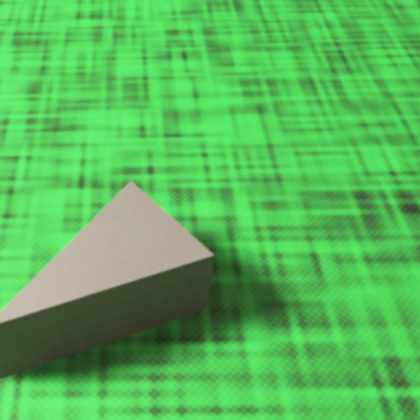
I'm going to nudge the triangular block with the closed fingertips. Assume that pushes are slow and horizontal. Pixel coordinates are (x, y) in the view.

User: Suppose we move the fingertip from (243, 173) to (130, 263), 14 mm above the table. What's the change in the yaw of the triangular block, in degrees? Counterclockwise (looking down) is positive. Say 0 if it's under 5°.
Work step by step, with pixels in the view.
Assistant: In the view, it goes mostly left.
The center of mass is at (115, 277). Projected to the push's height, it's at (114, 272).
The push's line passes through the center of mass.
Pushing left, through the center of mass, slides it with almost no turn.
Answer: 0
